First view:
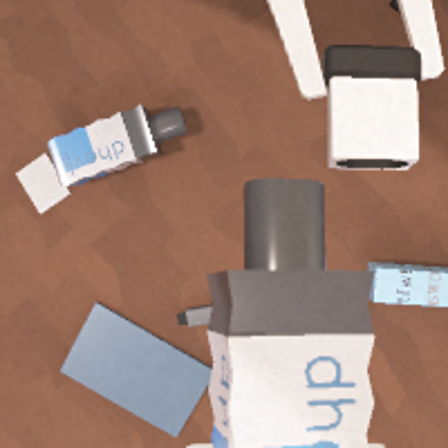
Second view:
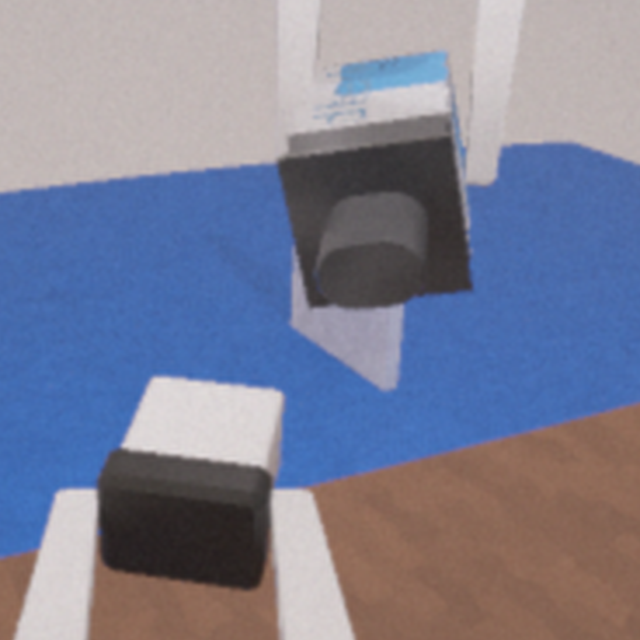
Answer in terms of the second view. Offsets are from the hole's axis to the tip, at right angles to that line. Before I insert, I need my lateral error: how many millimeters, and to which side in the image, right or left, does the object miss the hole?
18.6 mm, right
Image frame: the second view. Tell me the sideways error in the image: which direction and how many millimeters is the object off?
Right, 18.6 mm
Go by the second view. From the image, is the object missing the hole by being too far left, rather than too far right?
No
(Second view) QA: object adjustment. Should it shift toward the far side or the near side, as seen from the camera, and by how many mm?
Far side, 28.6 mm
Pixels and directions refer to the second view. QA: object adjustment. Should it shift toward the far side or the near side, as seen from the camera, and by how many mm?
Far side, 28.6 mm
